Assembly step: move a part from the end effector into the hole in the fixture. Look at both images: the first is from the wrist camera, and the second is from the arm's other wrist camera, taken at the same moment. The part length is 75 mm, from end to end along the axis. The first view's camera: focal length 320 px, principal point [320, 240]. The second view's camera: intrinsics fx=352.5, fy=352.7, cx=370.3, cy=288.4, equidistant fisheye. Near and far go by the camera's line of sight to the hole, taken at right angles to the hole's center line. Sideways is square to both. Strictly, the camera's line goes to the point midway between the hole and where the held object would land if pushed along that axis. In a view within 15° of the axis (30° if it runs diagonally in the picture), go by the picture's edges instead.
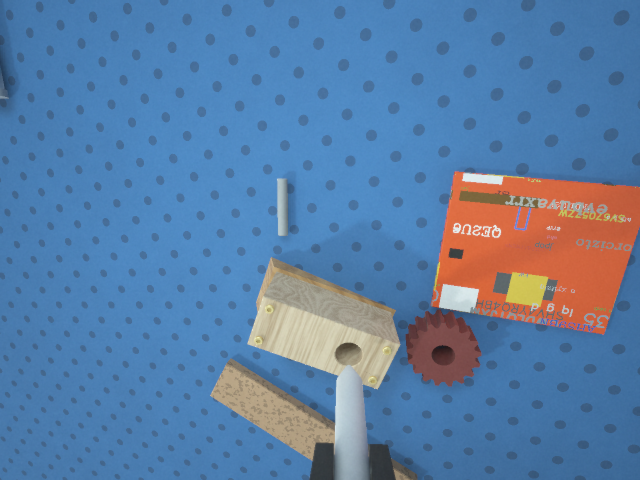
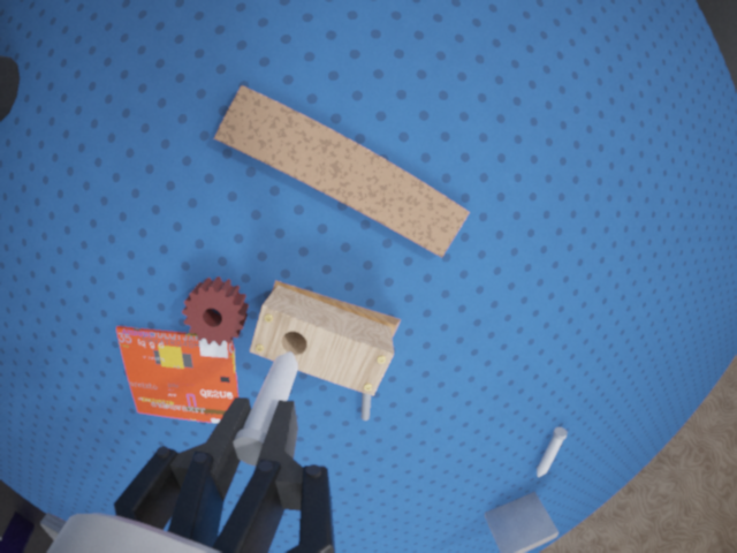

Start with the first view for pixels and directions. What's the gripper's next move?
It's lined up and straight, so slide it straight in.
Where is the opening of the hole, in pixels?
[348, 355]
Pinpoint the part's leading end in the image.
[348, 367]
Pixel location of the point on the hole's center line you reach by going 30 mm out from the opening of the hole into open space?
[350, 395]
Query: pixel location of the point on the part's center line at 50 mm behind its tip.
[351, 456]
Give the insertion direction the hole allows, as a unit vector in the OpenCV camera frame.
[0.07, -0.27, 0.96]
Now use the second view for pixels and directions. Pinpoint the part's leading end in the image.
[290, 354]
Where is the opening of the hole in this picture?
[293, 343]
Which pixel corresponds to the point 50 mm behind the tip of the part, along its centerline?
[267, 411]
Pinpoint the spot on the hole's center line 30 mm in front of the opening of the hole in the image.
[282, 371]
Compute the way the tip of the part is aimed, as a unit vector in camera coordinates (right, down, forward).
[0.00, -0.32, 0.95]
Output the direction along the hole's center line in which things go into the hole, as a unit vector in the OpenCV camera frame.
[0.00, -0.32, 0.95]
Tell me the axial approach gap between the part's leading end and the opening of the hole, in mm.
11.5 mm
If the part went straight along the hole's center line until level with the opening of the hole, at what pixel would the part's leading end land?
[294, 344]
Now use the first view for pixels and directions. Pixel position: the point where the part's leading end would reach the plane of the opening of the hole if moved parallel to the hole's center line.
[348, 353]
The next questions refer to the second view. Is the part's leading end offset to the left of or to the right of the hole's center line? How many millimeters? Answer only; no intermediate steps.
right, 0.5 mm
